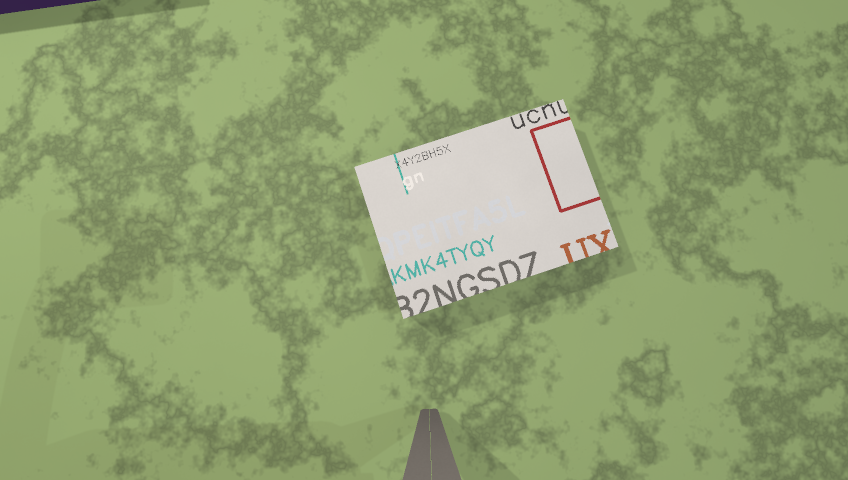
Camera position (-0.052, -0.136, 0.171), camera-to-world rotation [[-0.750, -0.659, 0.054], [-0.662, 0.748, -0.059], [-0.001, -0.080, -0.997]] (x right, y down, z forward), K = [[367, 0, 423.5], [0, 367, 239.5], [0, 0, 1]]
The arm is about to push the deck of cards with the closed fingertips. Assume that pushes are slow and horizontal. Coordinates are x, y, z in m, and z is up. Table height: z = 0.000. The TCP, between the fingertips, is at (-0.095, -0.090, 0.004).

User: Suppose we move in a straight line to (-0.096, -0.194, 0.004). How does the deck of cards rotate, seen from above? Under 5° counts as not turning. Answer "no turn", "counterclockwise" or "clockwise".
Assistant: counterclockwise

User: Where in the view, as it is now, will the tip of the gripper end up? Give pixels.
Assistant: (580, 238)
